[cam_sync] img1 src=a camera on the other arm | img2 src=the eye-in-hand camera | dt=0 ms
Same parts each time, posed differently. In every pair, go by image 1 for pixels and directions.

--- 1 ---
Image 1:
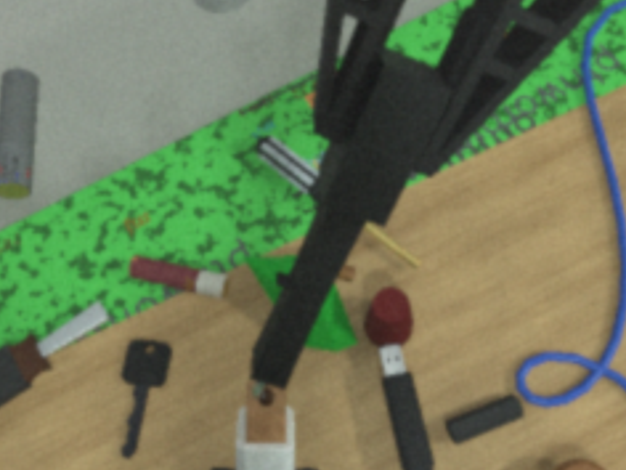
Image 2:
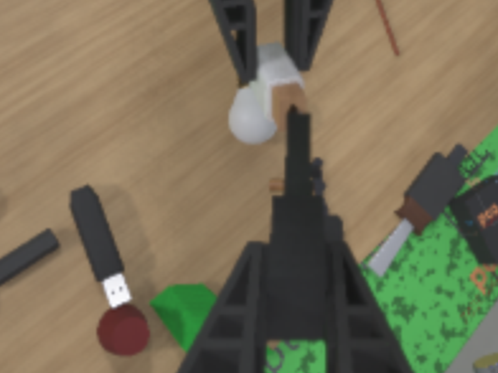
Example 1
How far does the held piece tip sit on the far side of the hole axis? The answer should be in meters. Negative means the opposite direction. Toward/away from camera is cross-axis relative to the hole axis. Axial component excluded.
0.0008

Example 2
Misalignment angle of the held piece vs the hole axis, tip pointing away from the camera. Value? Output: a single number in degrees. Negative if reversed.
7
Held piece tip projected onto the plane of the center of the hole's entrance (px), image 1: (258, 393)
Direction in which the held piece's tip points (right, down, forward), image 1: [-0.36, 0.84, 0.41]

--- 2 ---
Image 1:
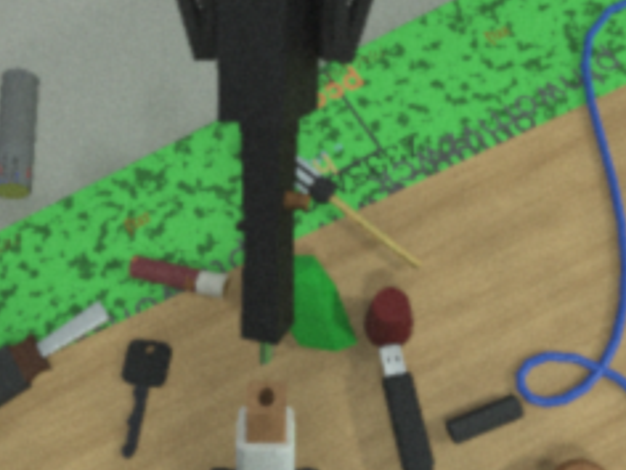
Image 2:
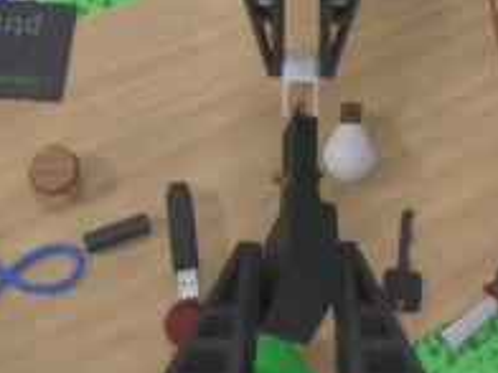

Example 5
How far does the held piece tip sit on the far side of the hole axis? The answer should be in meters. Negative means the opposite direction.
-0.0042

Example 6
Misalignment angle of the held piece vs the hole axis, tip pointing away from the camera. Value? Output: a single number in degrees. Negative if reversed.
0
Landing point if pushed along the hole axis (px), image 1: (267, 410)
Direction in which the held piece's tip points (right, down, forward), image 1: [-0.01, 0.94, 0.33]

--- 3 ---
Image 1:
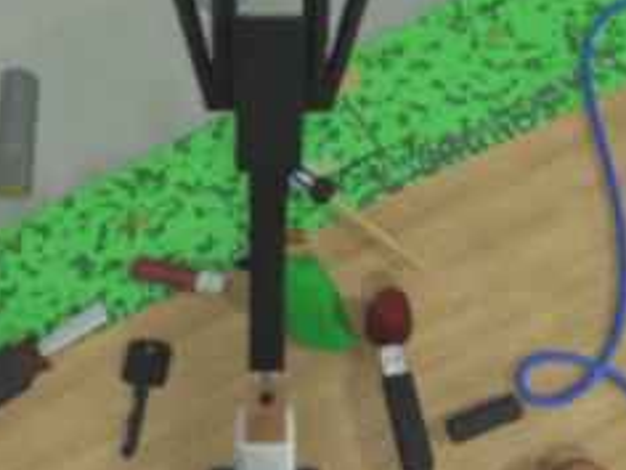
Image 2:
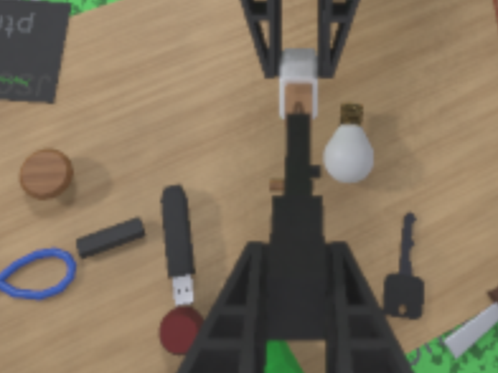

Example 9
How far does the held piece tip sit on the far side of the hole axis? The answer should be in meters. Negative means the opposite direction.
0.0000

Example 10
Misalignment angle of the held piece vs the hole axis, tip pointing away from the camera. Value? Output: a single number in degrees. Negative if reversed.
0
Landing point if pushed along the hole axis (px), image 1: (266, 396)
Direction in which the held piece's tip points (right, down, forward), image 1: [-0.01, 0.94, 0.33]

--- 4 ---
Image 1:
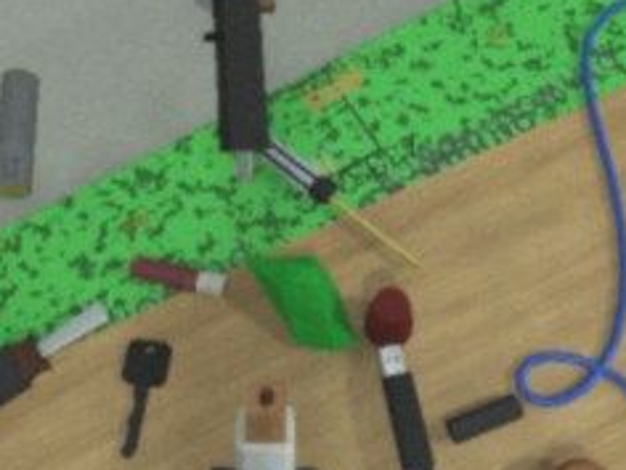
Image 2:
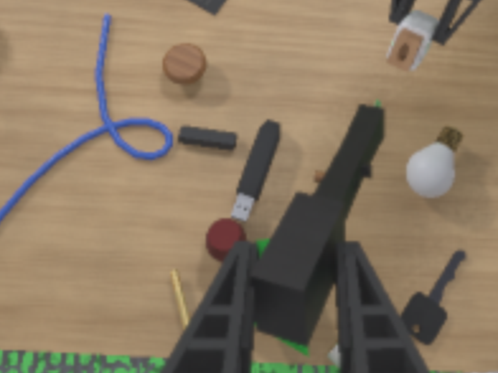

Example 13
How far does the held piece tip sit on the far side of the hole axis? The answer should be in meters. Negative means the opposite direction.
0.0008

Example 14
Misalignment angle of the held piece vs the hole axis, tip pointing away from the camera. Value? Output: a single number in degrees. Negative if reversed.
-13
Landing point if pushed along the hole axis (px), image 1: (246, 393)
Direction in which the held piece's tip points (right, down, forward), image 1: [0.05, 0.99, 0.10]
